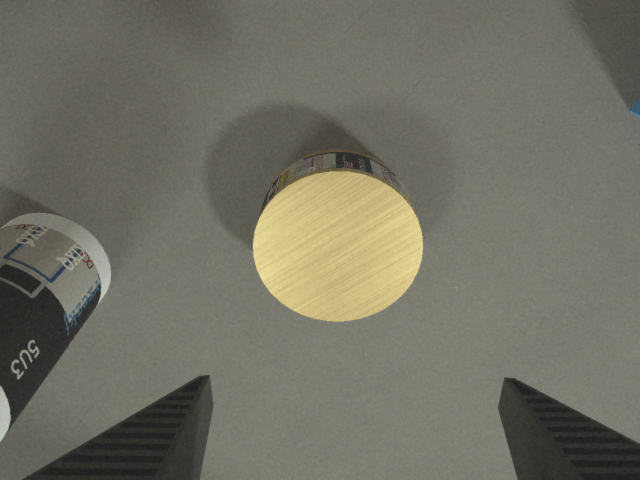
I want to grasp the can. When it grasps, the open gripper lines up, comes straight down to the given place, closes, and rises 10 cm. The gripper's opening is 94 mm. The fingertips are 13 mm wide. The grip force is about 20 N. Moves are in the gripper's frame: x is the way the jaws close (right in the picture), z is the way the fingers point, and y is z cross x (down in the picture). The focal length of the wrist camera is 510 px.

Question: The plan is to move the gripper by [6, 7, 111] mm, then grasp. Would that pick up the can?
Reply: No.

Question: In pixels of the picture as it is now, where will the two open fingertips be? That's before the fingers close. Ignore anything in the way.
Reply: [267, 250] and [446, 251]

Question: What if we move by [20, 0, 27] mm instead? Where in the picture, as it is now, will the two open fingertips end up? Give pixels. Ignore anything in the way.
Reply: [278, 339] and [531, 340]

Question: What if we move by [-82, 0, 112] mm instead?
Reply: [99, 236] and [278, 237]
